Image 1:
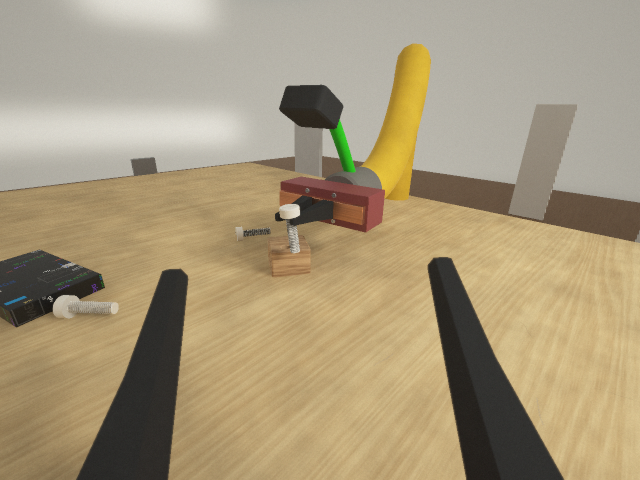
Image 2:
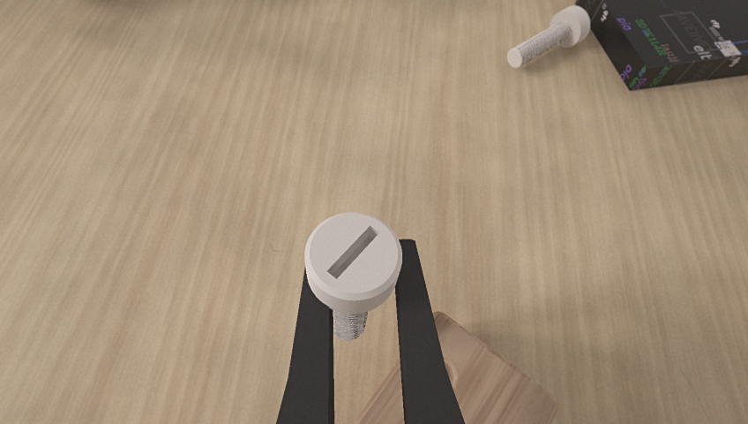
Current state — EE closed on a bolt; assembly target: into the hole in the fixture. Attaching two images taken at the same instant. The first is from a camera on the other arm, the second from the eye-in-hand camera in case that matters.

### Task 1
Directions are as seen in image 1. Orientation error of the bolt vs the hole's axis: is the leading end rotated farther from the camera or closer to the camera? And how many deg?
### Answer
1 deg farther
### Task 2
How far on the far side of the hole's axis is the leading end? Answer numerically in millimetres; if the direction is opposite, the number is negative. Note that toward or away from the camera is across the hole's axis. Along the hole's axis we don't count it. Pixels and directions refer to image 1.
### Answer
-27
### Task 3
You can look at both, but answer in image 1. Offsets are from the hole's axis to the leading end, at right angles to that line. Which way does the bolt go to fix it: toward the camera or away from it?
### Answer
Away from the camera, 27 mm.
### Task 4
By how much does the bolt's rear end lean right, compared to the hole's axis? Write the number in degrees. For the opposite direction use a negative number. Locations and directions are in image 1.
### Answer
-6
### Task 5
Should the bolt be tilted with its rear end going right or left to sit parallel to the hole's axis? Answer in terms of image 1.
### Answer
right
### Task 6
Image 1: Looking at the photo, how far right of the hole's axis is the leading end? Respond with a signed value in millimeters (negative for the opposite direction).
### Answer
+9
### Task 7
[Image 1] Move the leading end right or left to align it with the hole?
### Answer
left
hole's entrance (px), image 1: [285, 246]
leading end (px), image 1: [295, 251]
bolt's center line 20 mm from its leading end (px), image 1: [292, 232]
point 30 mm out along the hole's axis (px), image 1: [285, 220]
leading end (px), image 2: [348, 324]
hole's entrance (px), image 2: [436, 376]
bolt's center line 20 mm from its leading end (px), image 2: [350, 299]
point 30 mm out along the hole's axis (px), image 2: [456, 363]
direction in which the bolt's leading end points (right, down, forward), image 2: [-0.08, 0.54, 0.84]
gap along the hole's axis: 7 mm
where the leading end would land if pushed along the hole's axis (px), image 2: [349, 329]
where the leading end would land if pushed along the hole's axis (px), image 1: [295, 257]
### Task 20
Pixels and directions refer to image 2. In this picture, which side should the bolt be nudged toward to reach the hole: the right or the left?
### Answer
It should be nudged toward the right.
